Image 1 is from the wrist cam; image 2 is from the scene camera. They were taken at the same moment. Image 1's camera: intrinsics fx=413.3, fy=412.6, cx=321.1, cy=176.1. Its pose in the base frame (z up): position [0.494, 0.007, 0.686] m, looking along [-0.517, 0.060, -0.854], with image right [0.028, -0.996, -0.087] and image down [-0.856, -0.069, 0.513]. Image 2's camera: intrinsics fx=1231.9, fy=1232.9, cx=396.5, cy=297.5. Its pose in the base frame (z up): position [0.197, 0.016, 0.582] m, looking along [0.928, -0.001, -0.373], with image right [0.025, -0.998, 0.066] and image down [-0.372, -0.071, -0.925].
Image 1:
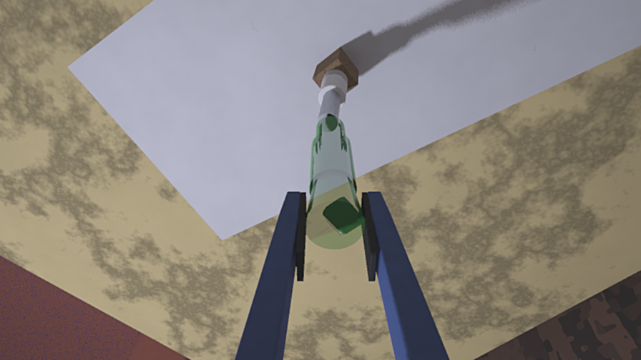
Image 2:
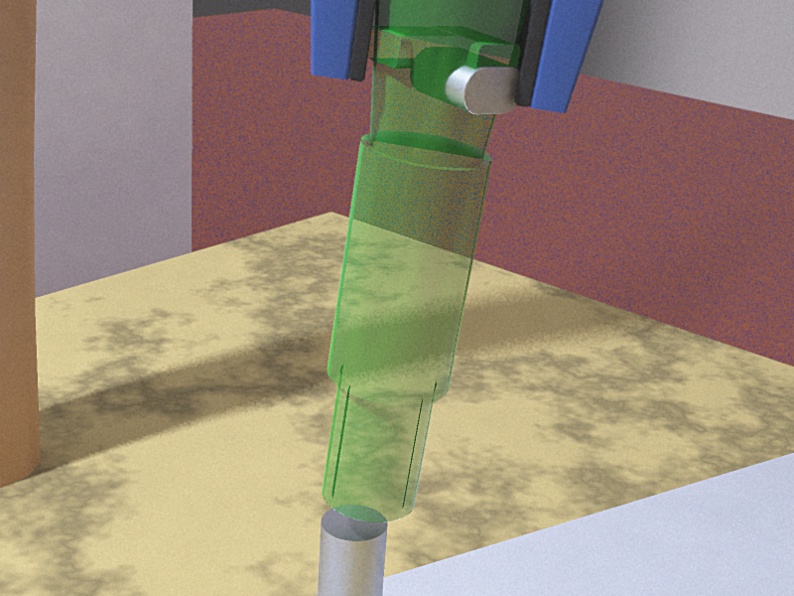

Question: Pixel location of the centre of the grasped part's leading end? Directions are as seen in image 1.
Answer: [330, 129]

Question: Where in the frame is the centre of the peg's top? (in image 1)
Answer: [327, 122]

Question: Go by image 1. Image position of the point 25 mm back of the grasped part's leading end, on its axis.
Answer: [331, 148]

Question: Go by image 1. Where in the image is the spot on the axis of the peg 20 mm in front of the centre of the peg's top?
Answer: [324, 137]

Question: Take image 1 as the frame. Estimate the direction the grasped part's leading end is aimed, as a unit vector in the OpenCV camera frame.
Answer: [0.00, -0.51, 0.86]

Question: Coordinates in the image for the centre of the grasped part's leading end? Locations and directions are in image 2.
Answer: [368, 497]

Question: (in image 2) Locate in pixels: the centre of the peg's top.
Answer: [354, 522]

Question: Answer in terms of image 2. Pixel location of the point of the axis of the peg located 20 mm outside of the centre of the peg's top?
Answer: [360, 426]

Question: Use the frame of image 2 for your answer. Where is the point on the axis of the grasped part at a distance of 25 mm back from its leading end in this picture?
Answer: [388, 374]

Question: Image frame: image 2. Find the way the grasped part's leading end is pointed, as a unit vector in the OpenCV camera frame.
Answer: [-0.15, 0.92, 0.37]

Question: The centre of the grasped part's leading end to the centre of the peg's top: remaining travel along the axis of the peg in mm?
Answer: 6.4 mm

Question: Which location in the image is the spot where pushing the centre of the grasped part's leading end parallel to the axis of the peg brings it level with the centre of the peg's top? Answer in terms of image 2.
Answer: [366, 527]

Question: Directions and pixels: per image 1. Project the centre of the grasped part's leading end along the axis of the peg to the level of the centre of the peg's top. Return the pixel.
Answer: [331, 125]

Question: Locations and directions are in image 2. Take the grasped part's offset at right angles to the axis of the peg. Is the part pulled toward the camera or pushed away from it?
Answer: pulled

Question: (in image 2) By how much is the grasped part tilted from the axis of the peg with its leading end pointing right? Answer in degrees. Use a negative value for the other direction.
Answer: -5

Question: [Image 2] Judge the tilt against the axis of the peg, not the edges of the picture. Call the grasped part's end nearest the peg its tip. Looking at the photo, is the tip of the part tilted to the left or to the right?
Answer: To the left.

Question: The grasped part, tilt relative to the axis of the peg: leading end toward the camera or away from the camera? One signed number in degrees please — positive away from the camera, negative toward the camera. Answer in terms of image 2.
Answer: 0
